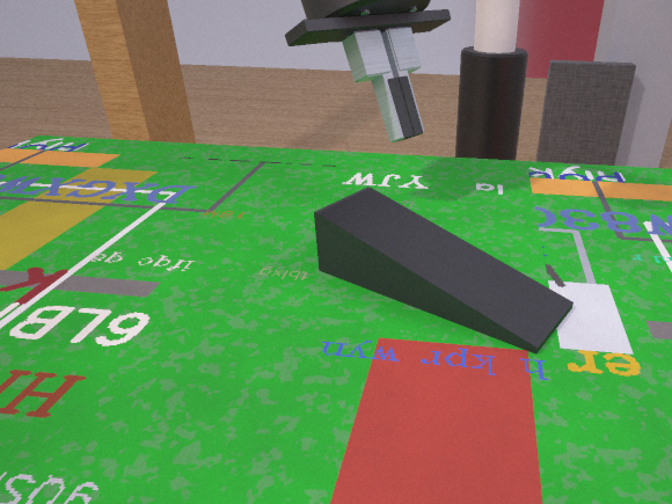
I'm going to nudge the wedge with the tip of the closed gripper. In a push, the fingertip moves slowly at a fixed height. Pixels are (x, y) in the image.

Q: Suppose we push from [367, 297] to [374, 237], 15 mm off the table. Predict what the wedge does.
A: It slides, and turns clockwise by about 25° (seen from above).
